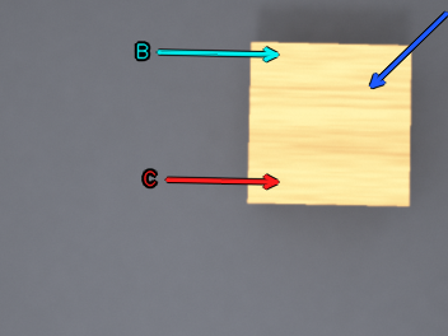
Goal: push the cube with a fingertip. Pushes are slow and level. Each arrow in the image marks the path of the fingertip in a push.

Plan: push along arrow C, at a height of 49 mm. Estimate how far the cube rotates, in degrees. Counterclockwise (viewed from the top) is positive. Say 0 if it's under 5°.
20
